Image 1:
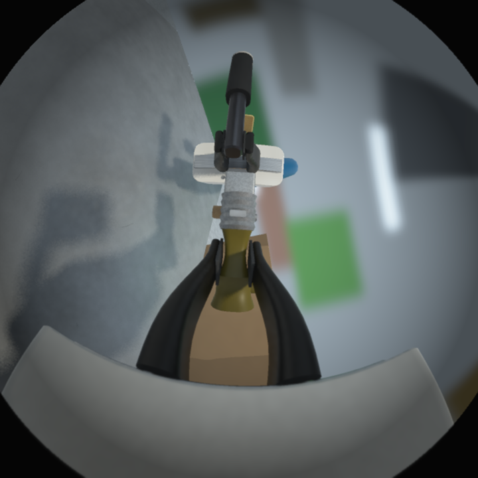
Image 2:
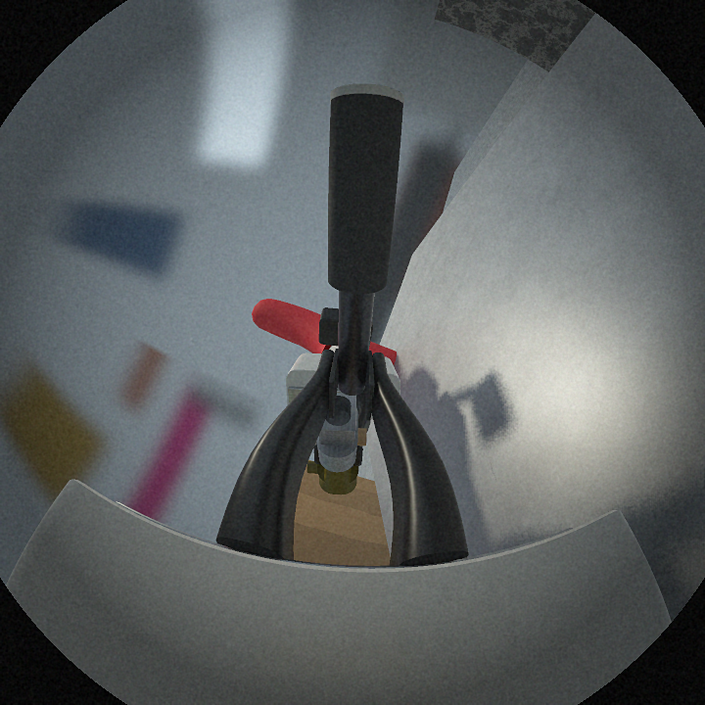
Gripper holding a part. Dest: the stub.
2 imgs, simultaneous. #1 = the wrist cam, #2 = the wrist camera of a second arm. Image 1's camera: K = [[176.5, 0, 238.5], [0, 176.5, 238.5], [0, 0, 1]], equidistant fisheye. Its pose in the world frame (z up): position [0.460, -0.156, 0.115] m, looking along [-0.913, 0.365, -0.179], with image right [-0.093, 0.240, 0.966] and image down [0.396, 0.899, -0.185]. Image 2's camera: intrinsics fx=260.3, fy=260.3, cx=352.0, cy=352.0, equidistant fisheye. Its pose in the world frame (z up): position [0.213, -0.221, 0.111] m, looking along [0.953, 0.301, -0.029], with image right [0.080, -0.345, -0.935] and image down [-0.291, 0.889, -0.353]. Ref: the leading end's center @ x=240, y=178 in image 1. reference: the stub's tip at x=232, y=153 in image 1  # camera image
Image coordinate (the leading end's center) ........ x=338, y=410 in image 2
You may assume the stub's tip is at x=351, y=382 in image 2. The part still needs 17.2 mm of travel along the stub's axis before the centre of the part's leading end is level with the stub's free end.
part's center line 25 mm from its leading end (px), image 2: x=338, y=434
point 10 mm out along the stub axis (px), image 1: x=231, y=165

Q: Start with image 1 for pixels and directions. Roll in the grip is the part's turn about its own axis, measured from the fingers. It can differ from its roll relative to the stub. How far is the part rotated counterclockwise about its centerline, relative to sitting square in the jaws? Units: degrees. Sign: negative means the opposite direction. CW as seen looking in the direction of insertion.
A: 0
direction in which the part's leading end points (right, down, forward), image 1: [0.06, -1.00, -0.02]
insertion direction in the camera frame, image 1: [0.07, -1.00, -0.01]
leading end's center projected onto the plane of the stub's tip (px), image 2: x=338, y=388

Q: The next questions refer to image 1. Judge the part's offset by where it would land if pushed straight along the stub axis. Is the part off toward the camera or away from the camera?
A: away from the camera

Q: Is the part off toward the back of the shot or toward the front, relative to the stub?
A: Toward the back
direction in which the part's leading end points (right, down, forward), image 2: [0.04, -0.77, -0.64]
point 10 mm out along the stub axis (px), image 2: x=351, y=395
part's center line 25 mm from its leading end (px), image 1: x=238, y=212
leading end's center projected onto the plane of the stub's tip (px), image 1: x=241, y=156
